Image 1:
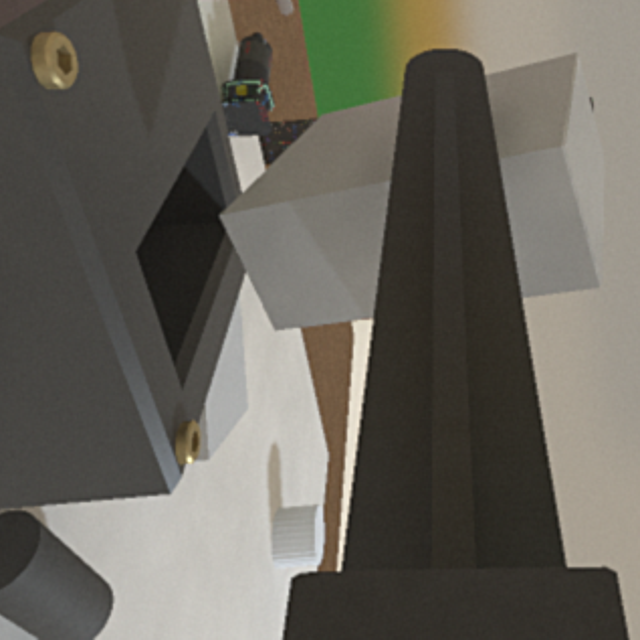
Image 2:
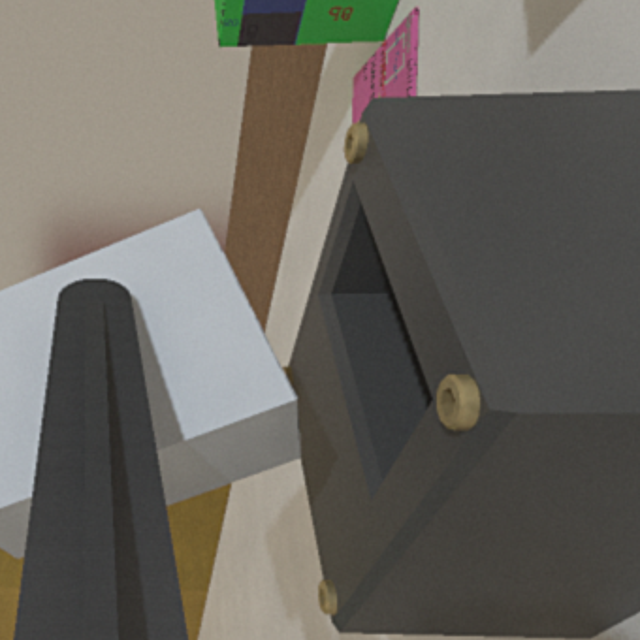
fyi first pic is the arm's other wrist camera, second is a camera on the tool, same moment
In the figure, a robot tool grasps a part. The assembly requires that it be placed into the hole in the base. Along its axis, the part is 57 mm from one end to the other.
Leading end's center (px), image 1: (299, 210)
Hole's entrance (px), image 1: (200, 234)
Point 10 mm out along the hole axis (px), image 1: (252, 230)
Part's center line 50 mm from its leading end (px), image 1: (549, 161)
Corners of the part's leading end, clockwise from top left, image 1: (217, 215), (320, 115), (357, 206), (273, 331)
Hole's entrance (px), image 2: (361, 334)
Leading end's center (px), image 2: (250, 329)
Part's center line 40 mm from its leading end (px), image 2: (52, 405)
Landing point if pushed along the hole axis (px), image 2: (355, 329)
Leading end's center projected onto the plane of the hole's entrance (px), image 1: (202, 218)
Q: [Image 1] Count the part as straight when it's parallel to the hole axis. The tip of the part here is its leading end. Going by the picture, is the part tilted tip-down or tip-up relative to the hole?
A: tip-down
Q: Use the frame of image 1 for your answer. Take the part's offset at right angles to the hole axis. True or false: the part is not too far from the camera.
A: False
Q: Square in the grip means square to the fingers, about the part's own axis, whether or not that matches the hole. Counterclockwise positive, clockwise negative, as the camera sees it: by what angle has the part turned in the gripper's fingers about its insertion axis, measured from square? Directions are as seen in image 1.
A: -16°
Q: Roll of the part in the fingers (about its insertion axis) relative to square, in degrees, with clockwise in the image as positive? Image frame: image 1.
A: 16°
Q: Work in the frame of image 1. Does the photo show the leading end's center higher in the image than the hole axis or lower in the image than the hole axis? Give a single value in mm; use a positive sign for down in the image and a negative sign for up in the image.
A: -3
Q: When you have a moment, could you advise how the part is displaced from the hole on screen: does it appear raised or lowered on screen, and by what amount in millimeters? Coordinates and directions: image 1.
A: Raised, 3 mm
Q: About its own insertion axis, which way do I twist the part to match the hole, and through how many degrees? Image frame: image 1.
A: Counterclockwise, through 6 degrees.
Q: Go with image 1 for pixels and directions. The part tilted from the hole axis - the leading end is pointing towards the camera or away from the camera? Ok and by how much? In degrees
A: Away, 20°
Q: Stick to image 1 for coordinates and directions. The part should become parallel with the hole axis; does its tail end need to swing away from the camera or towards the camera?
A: Away
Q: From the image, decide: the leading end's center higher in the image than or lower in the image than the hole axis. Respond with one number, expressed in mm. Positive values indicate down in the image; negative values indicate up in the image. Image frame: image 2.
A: -1
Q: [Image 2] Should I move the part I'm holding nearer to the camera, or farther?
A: I should move it nearer.
